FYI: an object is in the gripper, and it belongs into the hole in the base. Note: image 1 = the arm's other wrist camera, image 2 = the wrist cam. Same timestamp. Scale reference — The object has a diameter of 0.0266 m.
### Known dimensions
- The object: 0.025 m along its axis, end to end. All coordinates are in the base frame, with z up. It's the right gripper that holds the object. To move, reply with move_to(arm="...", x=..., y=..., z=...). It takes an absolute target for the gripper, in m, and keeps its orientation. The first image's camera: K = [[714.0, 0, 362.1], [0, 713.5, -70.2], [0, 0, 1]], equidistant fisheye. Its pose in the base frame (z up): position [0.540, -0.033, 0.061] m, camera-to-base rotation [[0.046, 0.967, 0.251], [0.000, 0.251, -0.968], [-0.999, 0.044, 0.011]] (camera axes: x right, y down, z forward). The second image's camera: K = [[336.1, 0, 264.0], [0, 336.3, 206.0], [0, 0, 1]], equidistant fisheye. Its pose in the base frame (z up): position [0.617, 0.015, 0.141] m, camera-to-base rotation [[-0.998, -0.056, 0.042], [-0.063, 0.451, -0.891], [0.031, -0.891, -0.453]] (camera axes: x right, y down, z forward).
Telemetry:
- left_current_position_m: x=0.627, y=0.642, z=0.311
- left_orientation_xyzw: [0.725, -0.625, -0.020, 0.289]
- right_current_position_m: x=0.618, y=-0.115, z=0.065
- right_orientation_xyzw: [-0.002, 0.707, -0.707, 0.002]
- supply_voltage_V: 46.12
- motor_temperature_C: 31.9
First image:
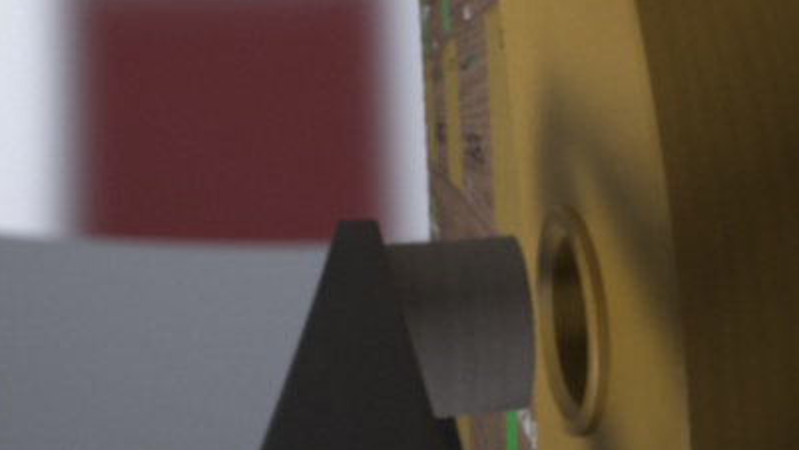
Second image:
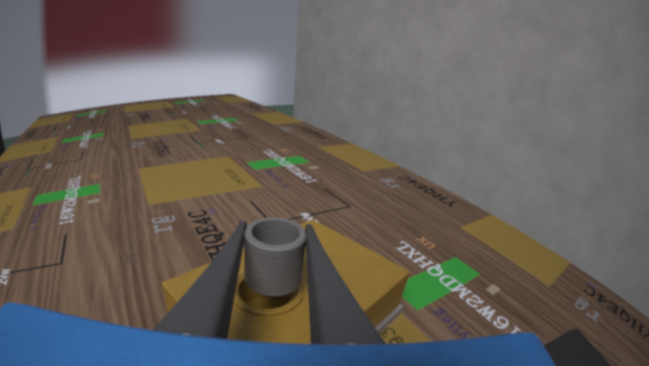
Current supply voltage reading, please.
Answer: 46.12 V
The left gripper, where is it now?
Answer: x=0.627, y=0.642, z=0.311
